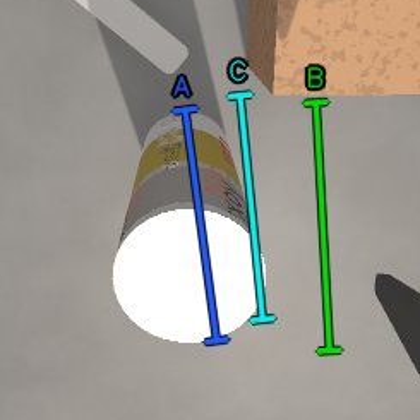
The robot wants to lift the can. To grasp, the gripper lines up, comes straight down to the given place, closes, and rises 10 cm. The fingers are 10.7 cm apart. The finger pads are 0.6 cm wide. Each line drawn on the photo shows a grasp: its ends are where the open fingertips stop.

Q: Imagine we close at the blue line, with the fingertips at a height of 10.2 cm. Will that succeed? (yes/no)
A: yes
